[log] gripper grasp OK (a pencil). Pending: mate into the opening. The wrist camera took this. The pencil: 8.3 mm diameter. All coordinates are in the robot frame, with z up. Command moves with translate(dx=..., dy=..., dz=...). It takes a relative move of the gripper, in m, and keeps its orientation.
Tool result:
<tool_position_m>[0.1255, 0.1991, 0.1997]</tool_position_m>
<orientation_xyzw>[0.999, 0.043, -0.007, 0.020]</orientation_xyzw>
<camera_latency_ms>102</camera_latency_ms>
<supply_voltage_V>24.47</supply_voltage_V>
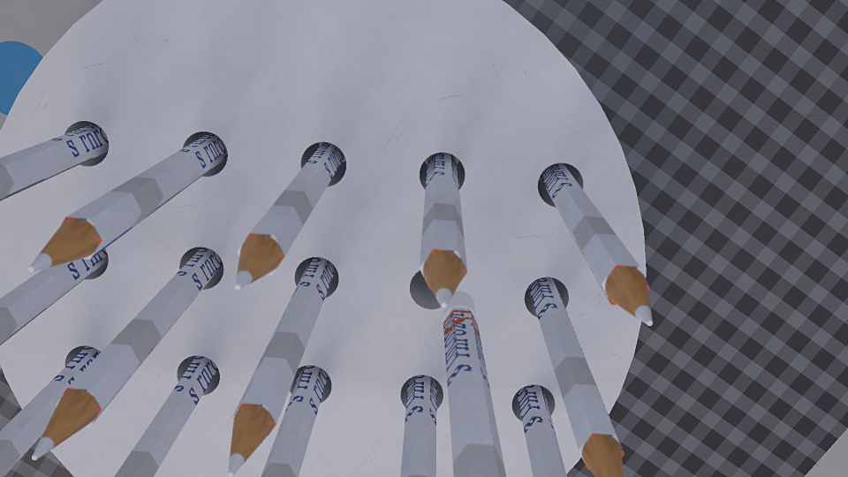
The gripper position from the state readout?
[0.1255, 0.1991, 0.1997]

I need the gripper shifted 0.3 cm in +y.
translate(dx=0.0000, dy=0.0030, dz=0.0000)
